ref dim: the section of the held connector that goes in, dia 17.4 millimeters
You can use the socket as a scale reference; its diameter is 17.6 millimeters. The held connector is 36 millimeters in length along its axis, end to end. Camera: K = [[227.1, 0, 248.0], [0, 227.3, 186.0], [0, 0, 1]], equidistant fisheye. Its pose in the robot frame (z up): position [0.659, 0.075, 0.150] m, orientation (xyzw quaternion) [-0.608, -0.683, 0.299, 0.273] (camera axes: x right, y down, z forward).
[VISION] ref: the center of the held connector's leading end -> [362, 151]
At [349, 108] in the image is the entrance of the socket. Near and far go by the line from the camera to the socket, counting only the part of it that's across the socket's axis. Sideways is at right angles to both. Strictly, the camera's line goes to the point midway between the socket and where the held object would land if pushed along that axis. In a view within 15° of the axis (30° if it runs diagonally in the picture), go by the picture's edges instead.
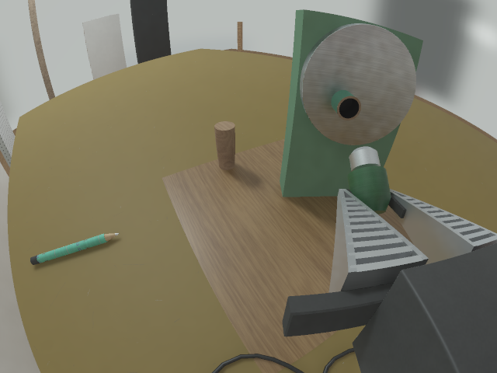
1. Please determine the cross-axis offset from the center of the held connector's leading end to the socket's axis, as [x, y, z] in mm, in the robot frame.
[-1.9, 13.9, 3.5]

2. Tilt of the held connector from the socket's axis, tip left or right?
right

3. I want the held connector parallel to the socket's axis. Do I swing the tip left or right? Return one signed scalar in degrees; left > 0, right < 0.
23

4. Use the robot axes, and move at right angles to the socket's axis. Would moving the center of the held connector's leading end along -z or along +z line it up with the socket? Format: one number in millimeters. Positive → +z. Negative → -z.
3.5

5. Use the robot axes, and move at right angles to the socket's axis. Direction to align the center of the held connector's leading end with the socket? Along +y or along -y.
+y

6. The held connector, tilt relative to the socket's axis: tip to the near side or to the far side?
near side

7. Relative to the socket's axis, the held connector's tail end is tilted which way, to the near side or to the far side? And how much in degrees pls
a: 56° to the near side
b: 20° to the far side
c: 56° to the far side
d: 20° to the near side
b

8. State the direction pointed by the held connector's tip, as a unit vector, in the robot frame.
[-0.86, -0.10, 0.50]

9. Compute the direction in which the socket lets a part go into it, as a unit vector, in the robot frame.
[-0.99, -0.13, 0.00]
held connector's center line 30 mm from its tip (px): [371, 201]
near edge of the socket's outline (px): [343, 101]
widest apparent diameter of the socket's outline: 21 px
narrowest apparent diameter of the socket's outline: 19 px
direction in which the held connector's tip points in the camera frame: [0.00, -0.95, 0.30]
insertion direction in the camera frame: [-0.02, -0.67, 0.74]
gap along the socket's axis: 56.0 mm
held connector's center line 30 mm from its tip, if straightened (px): [385, 186]
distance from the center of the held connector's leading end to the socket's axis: 14.5 mm
